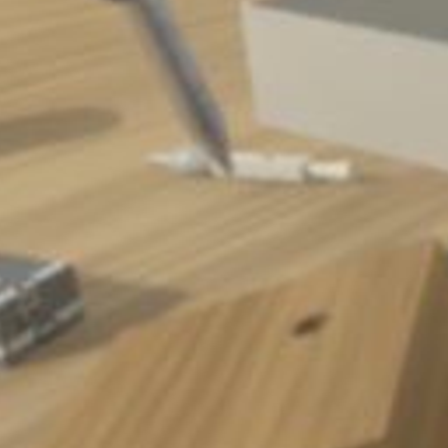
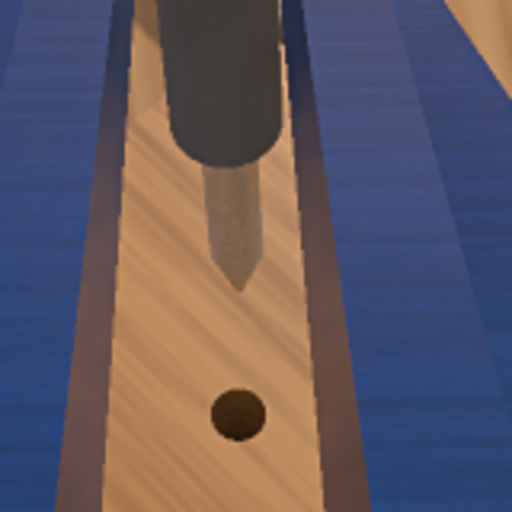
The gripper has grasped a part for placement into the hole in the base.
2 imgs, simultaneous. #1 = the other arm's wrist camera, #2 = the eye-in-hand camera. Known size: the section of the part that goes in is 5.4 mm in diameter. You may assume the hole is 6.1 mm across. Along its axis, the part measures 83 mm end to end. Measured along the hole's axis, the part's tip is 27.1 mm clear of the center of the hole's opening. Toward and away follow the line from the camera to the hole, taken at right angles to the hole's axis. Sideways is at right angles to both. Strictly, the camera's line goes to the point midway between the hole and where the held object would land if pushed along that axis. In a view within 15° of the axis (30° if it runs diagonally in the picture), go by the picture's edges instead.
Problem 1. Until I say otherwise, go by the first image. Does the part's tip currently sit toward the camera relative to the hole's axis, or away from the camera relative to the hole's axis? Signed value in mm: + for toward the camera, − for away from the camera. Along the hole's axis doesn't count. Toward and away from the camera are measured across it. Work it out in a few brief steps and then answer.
The first image: tip at (231, 175), hole at (311, 323)
The second image: tip at (239, 289), hole at (238, 414)
Let g be the gap along the axis, d the offset away from the first image's camera, and s the offset to the right in the first image
s ≈ 0.0 mm
In the first image it looks 24.7 mm out along the axis: 0.91 g + 0.42 d = 24.7
In the second image it looks 0.0 mm across the axis (right is positive): 0.93 d - 0.36 s = 0.0
Solving: g = 27.1 mm, d = 0.0 mm
=> 0.0
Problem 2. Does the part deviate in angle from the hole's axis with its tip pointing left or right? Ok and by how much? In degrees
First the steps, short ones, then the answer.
Tip at (231, 175)
20 mm back along its center line: (167, 51)
If it were straight, that would be at (164, 51)
The difference has a component of 2.8 px right
At about 8.02 px/mm, that's 2.8 / 8.02 = 0.3 mm
Its back end leans asin(0.3 / 20) = 1° that way, so its tip points left
=> 1° left
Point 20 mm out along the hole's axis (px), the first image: (253, 216)
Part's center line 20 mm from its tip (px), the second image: (231, 182)
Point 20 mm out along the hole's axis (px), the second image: (239, 324)
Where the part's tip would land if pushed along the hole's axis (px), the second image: (238, 414)
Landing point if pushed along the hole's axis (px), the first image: (311, 323)
